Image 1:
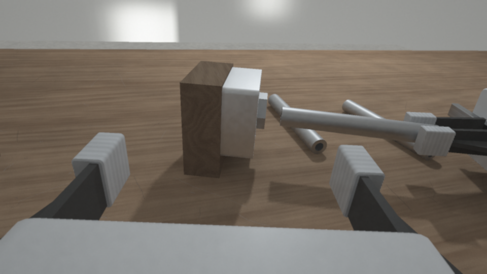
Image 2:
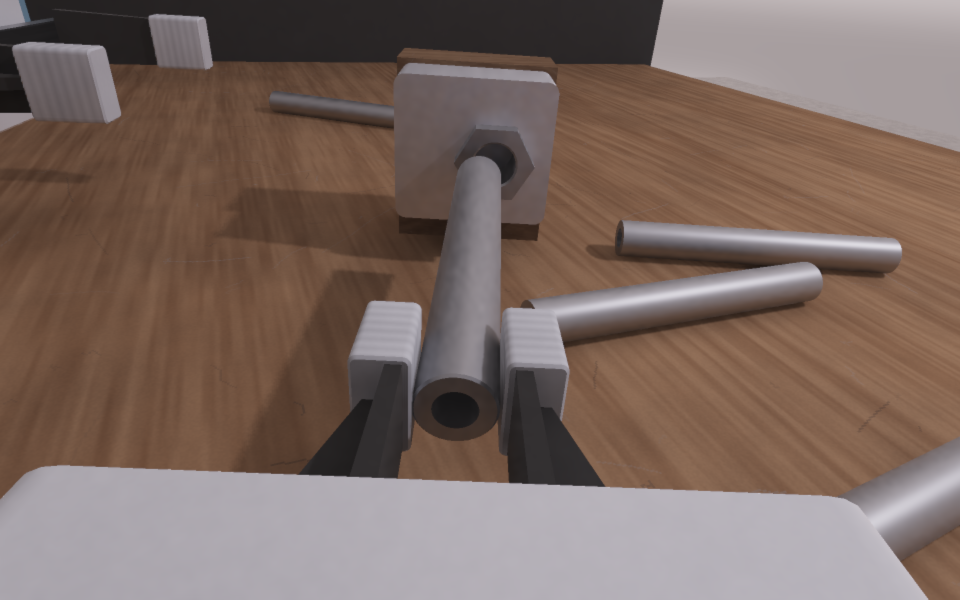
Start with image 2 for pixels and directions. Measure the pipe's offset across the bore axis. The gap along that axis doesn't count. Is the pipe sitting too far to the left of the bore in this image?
Yes

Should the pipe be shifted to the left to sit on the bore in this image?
No

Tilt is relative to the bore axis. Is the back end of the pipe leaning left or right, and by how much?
Left, 2°

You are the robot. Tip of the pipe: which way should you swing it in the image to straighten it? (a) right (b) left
b

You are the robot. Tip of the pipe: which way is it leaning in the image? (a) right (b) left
a
